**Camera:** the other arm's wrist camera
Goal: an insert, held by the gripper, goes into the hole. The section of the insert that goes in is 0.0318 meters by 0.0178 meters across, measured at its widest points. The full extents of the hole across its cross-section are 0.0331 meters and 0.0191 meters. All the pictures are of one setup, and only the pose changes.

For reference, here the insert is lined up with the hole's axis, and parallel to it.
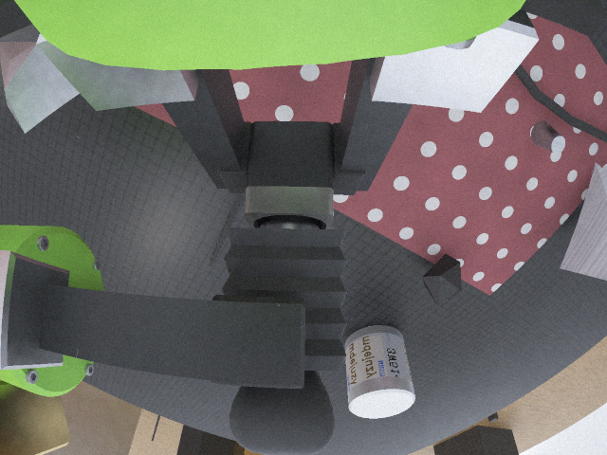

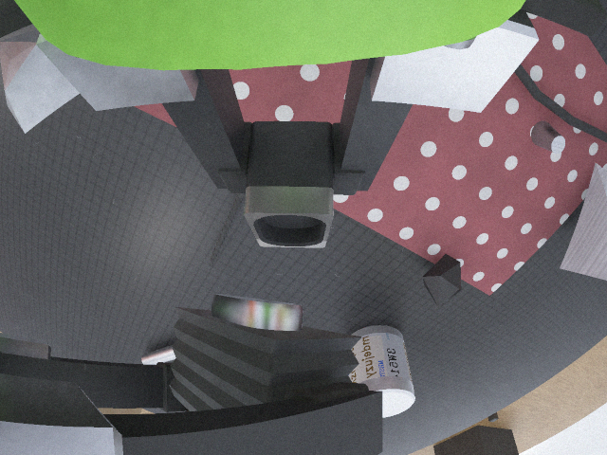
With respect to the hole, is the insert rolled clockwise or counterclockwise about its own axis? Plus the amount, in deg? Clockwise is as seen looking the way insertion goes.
Clockwise, 42°
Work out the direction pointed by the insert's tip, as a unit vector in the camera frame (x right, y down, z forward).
[0.10, -0.98, 0.20]
